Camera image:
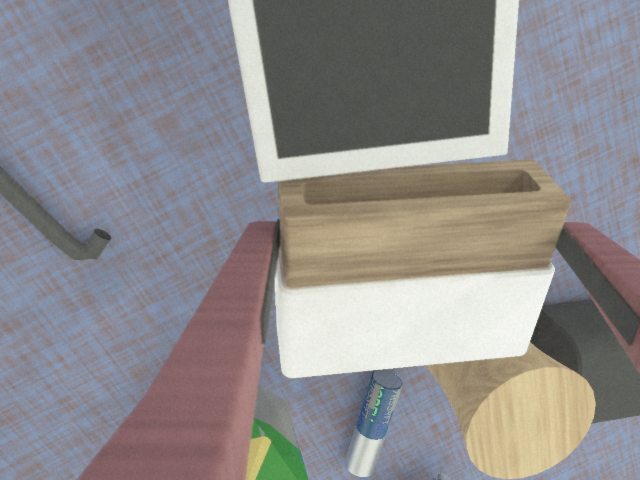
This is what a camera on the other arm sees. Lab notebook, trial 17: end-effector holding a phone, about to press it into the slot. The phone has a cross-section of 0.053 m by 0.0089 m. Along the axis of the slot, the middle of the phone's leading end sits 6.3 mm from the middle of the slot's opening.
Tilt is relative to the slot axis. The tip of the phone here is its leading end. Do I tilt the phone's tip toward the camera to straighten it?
No.

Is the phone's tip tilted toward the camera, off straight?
Yes.
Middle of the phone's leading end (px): (381, 160)
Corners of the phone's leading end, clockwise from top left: (262, 165), (496, 138), (509, 154), (260, 183)

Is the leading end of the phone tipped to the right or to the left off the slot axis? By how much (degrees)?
8° right

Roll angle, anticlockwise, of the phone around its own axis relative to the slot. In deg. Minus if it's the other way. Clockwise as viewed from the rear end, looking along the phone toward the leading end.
-6
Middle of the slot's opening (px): (421, 186)
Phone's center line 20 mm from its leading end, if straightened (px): (390, 70)
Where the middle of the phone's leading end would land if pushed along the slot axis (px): (378, 184)
